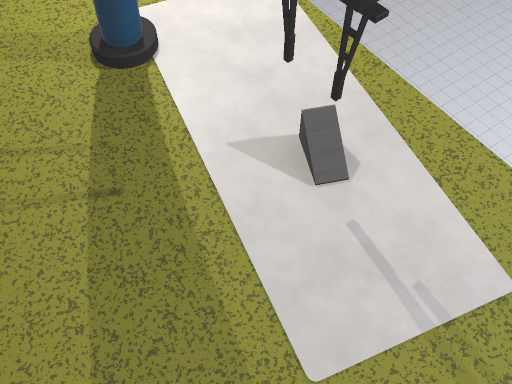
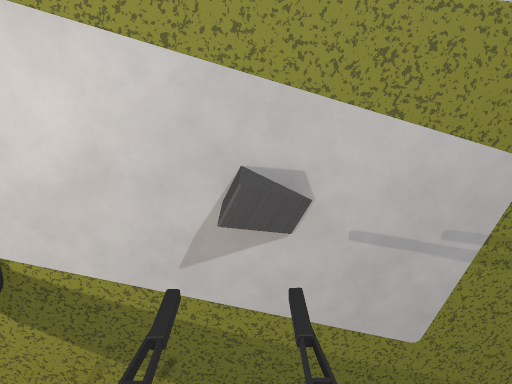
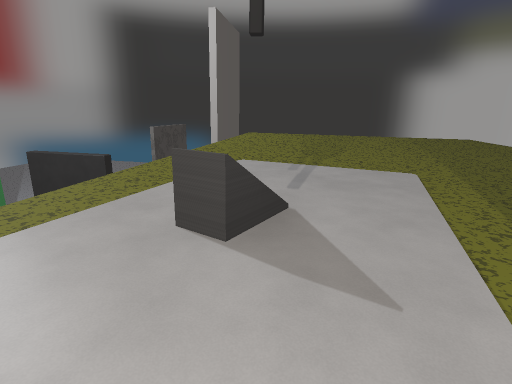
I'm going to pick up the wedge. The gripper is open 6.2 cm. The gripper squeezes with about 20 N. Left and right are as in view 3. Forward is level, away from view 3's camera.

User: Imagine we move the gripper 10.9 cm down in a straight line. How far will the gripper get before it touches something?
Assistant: About 9.4 cm
